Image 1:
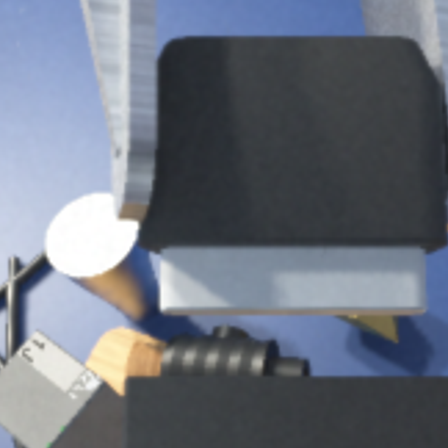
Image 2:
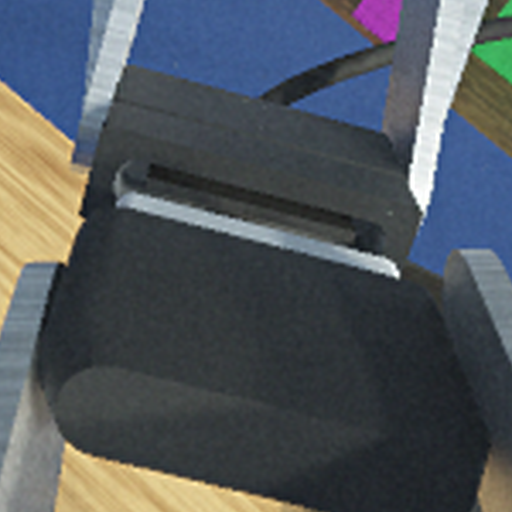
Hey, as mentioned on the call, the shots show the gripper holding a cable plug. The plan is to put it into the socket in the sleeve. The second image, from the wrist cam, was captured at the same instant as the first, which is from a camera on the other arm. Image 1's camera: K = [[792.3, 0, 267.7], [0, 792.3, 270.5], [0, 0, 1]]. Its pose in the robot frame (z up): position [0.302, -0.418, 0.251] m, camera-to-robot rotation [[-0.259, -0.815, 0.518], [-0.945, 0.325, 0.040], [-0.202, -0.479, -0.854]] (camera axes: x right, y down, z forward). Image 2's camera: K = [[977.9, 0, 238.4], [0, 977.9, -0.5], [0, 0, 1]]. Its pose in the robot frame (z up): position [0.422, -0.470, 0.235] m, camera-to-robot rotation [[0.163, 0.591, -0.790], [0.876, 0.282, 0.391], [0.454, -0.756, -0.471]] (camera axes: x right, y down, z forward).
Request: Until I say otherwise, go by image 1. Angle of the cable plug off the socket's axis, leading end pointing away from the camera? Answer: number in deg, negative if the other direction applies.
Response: 0.3

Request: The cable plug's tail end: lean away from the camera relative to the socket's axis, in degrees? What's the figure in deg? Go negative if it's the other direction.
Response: -0.3

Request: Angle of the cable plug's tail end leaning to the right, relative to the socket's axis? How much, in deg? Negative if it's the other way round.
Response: 0.0

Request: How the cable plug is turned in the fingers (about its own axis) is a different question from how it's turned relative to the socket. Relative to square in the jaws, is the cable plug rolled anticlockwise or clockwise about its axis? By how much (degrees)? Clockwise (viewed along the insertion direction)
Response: 17.0° clockwise
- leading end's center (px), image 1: (293, 312)
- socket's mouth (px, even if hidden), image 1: (296, 380)
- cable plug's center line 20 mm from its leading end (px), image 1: (292, 162)
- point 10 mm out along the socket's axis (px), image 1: (295, 301)
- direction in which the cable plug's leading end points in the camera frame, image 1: [0.00, 0.98, -0.19]
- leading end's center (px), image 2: (255, 246)
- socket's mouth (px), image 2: (251, 213)
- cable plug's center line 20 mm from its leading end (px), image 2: (261, 341)
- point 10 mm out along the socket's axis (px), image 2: (253, 251)
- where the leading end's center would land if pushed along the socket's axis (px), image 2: (253, 214)
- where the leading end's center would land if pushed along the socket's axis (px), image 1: (293, 380)
